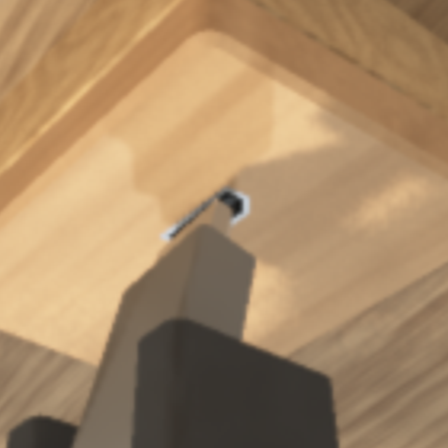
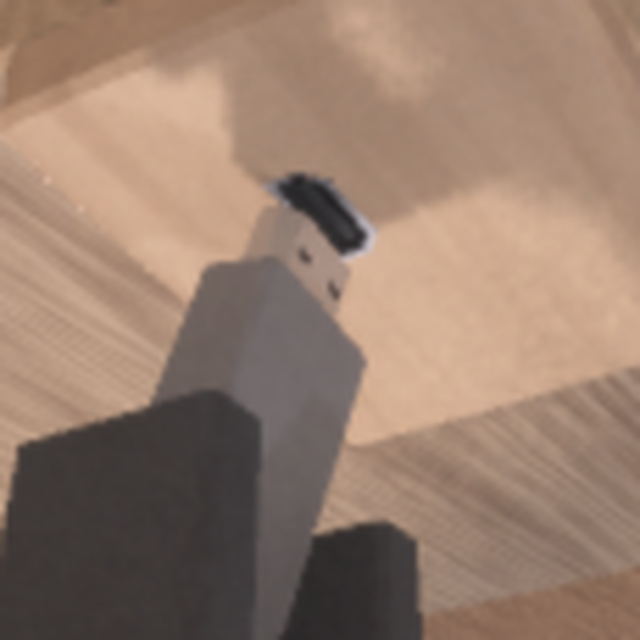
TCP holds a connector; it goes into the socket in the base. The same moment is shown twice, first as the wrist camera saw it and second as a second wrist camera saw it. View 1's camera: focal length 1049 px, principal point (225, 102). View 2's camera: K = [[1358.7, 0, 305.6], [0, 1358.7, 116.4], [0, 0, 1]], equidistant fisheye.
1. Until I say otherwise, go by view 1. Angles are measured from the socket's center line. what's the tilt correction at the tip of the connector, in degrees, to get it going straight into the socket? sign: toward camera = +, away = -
+13°
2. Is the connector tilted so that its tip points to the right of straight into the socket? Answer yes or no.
yes
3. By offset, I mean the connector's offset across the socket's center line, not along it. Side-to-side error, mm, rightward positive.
-1.4 mm
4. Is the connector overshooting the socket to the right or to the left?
left
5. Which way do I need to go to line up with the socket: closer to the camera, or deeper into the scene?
Deeper into the scene.
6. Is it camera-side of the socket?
Yes.
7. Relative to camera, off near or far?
Near
